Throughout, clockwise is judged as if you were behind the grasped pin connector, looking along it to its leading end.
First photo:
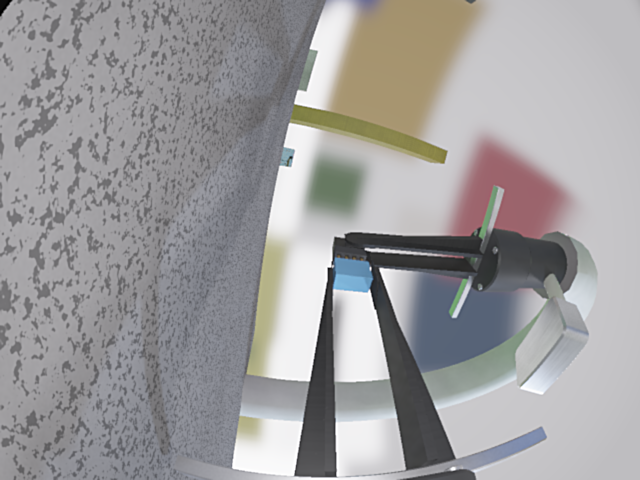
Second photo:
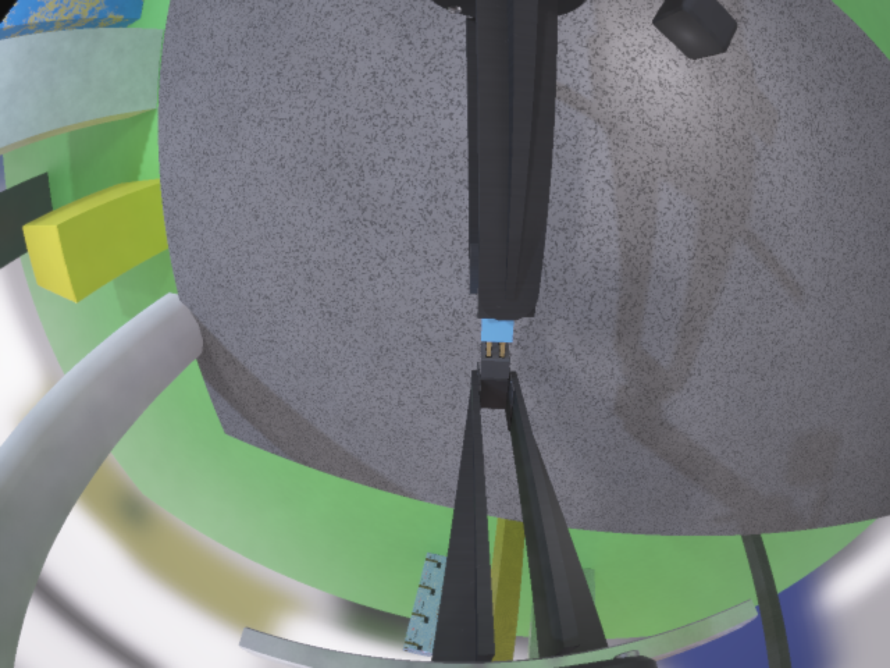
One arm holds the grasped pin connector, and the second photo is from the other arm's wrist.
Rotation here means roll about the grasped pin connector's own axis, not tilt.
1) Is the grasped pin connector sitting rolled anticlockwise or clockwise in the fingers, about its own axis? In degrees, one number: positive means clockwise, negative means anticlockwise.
9.2
